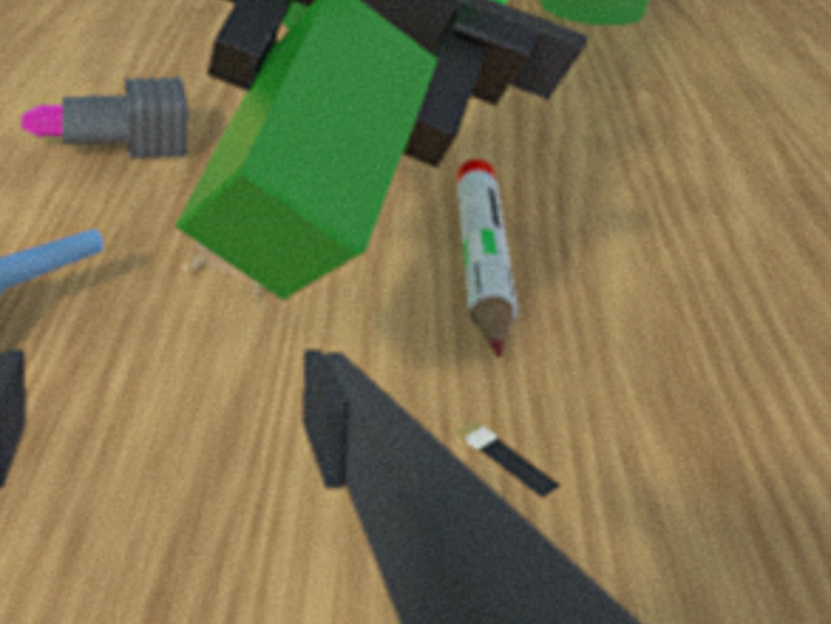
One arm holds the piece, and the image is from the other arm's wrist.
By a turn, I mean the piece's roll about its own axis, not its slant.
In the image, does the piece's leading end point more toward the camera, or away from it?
toward
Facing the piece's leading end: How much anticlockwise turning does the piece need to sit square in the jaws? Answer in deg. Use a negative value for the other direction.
+20
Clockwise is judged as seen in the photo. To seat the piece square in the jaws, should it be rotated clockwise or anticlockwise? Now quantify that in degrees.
20 degrees anticlockwise
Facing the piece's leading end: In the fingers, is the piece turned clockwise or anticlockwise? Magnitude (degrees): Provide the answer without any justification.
20 degrees clockwise
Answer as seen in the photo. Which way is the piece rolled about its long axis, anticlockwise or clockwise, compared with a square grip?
clockwise
